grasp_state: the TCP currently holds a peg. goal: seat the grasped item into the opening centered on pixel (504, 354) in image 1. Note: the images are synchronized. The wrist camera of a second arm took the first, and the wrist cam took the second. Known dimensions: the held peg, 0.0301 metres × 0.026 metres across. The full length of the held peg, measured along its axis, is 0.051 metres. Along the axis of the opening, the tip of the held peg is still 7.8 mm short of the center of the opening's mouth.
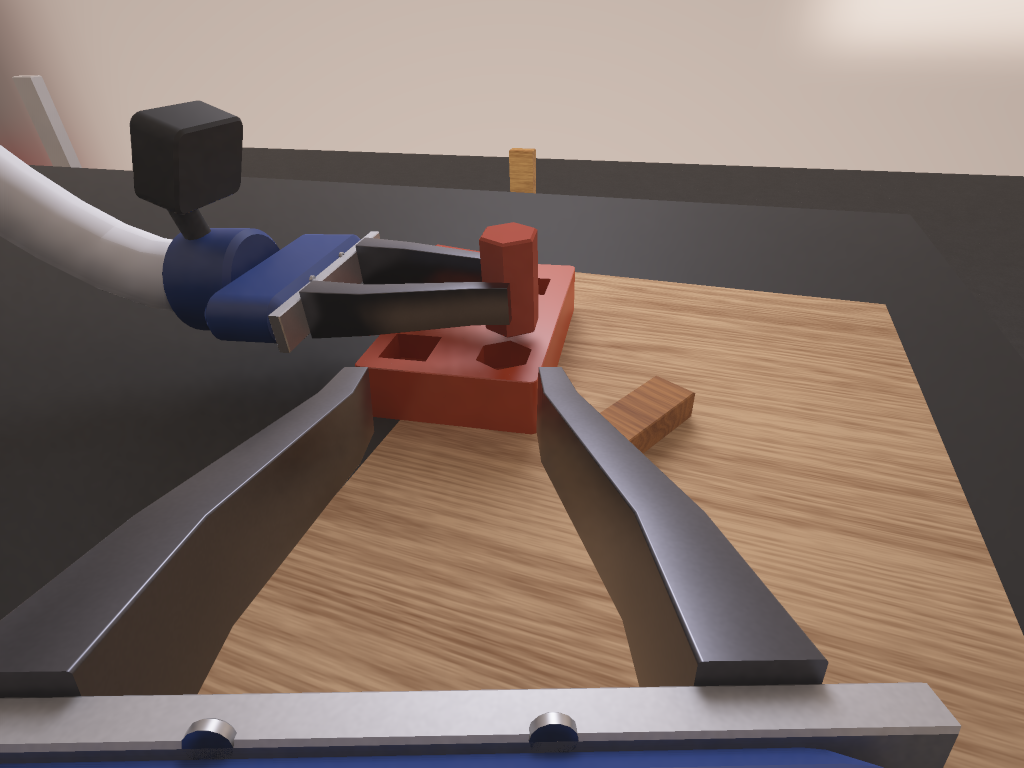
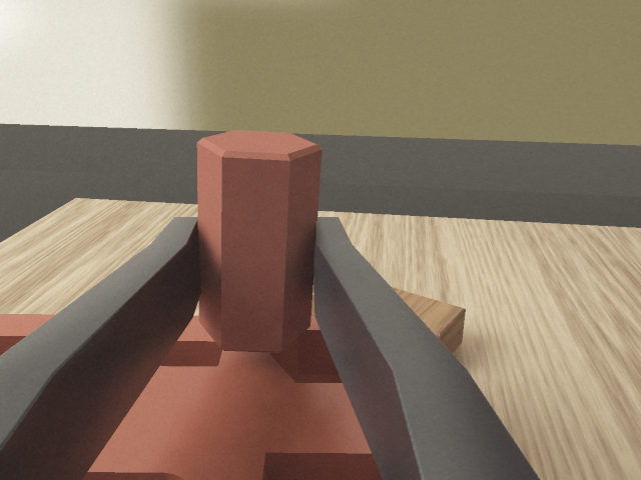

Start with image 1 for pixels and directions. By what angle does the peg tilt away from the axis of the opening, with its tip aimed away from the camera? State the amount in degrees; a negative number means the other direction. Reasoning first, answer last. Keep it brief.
Tip at (512, 324)
50 mm back along its center line: (508, 235)
If it were straight, that would be at (509, 233)
The difference has a component of 1.7 px towards the camera
At about 0.68 px/mm, that's 1.7 / 0.68 = 2.5 mm
Its rear end leans asin(2.5 / 50) = 3° that way, so its tip points away from the camera
Answer: 3

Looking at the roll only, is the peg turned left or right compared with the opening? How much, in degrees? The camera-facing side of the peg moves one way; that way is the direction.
2° right

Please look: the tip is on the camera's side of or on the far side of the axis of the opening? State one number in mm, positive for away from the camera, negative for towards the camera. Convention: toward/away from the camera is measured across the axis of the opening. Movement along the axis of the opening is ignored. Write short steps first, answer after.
Image 1: tip at (512, 324), opening at (504, 354)
Image 2: tip at (254, 328), opening at (324, 354)
Let g be the gap along the axis, d the offset away from image 1's camera, and s the offset to the right in image 1
s ≈ 5.2 mm
In image 1 it looks 16.0 mm out along the axis: 0.86 g + 0.51 d - 0.01 s = 16.0
In image 2 it looks -19.1 mm across the axis (right is positive): -0.96 d - 0.26 s = -19.1
Solving: g = 7.7 mm, d = 18.5 mm
Answer: 18.5
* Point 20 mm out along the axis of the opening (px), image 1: (502, 320)
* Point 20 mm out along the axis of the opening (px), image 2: (325, 289)
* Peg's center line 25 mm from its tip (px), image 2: (257, 242)
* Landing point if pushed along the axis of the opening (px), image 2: (255, 352)
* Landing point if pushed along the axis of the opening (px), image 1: (513, 337)

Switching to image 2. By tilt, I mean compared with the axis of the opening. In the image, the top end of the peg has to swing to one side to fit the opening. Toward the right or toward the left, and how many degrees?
Toward the left, 3°

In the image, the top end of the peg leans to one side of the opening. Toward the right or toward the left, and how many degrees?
Toward the right, 3°
